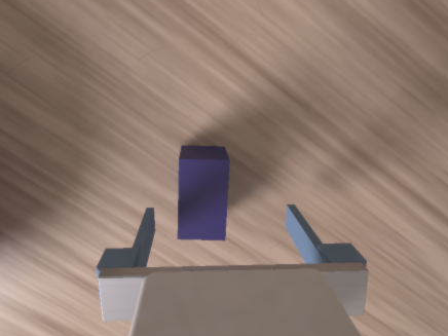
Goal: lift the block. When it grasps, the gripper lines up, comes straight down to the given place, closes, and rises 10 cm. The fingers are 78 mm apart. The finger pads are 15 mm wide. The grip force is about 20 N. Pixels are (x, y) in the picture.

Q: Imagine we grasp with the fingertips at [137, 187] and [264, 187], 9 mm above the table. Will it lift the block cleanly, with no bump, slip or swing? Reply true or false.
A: true
